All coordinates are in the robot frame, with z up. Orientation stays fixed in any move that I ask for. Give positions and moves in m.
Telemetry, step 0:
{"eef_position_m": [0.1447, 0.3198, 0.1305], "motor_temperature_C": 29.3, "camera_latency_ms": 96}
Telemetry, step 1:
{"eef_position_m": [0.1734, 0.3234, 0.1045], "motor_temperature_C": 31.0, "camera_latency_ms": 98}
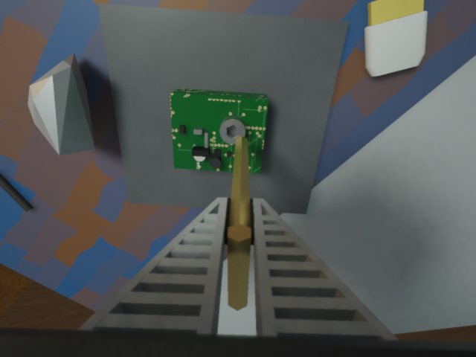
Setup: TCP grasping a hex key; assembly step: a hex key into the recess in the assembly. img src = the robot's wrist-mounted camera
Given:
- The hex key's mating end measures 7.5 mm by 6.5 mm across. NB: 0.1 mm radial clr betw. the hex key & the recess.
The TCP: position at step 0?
[0.1447, 0.3198, 0.1305]
